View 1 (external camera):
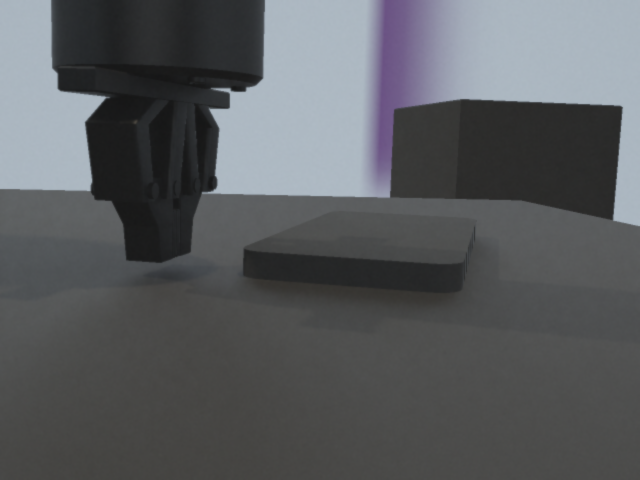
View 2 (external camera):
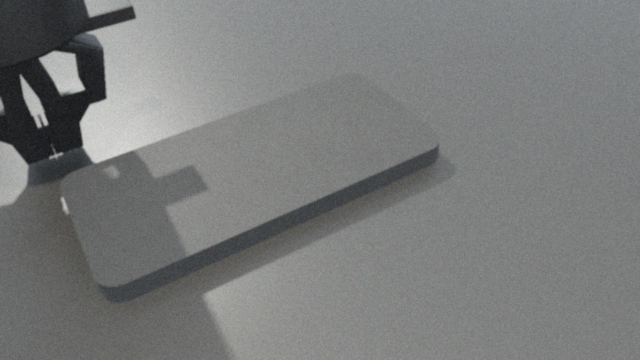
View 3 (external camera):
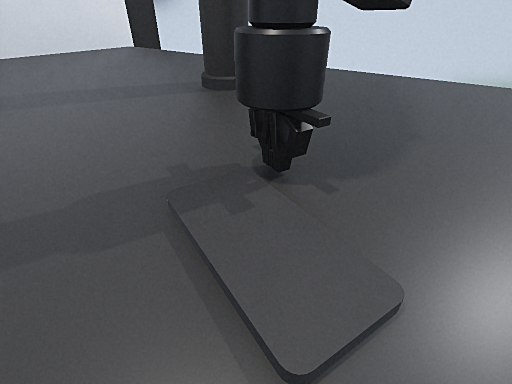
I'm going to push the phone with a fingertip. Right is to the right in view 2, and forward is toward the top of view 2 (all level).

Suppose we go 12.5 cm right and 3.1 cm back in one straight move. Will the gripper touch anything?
Yes.
